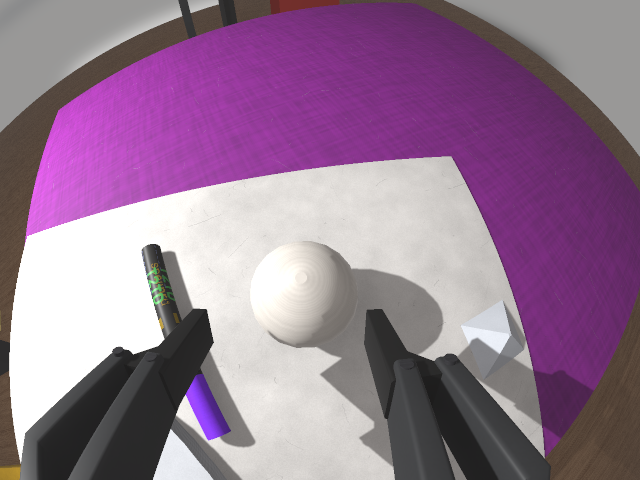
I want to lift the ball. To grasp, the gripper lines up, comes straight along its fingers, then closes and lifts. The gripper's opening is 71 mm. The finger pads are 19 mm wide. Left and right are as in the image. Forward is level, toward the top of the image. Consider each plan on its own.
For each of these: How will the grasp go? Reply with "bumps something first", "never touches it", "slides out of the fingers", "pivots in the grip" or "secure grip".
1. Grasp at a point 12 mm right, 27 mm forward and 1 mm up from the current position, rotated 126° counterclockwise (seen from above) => slides out of the fingers
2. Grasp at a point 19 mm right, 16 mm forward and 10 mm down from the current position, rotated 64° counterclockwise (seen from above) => slides out of the fingers
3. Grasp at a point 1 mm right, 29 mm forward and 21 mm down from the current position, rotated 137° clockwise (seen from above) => secure grip
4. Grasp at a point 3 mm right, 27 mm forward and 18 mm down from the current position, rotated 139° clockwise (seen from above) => secure grip
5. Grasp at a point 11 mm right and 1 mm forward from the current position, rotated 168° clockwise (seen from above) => slides out of the fingers
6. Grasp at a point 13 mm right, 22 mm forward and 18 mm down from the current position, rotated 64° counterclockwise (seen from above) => secure grip
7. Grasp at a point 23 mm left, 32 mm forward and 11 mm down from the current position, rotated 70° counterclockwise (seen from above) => slides out of the fingers
